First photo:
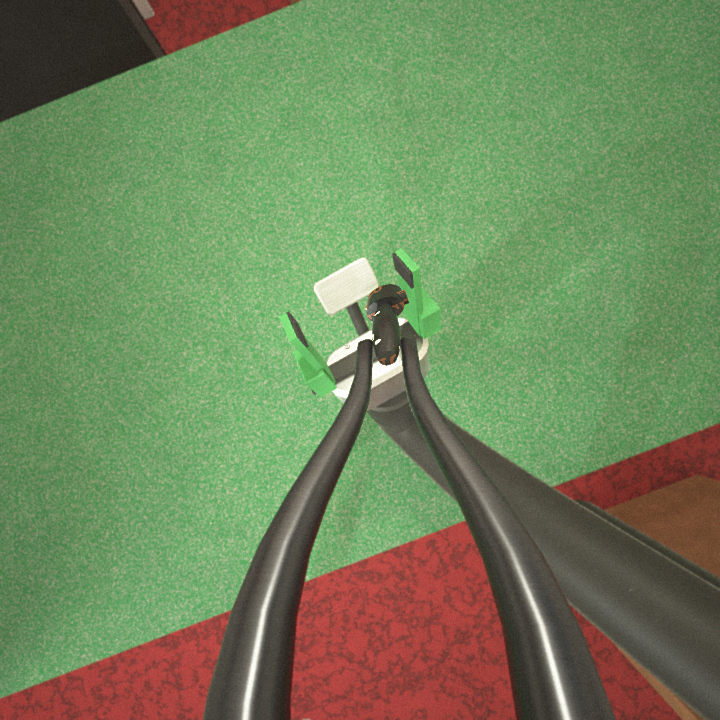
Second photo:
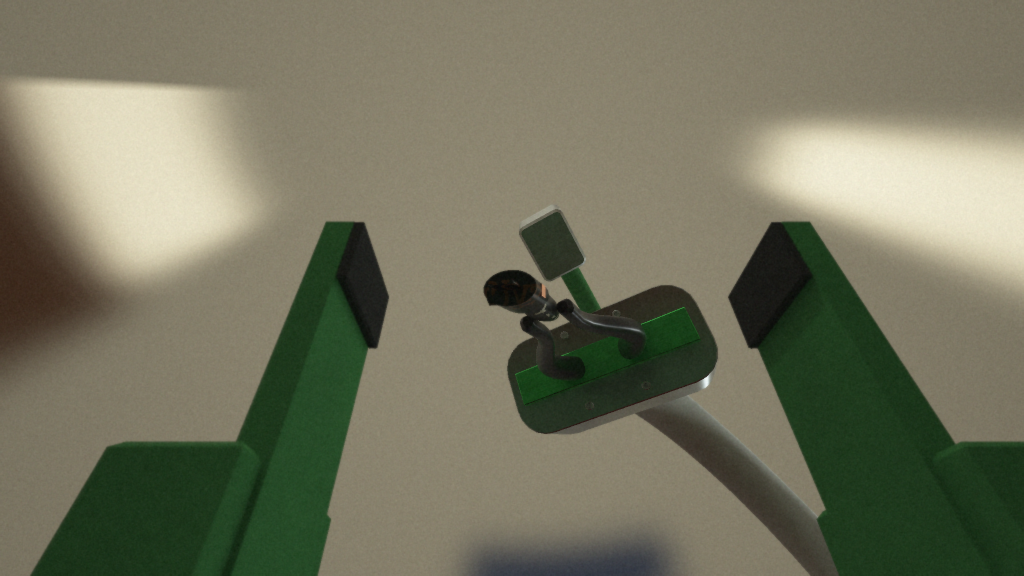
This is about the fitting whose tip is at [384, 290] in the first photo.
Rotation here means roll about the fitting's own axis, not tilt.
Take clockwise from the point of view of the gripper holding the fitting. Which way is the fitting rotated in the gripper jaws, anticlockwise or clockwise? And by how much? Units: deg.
Anticlockwise, 20 deg

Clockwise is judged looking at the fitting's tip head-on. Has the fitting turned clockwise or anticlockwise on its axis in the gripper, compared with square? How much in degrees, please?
Clockwise, 20 deg
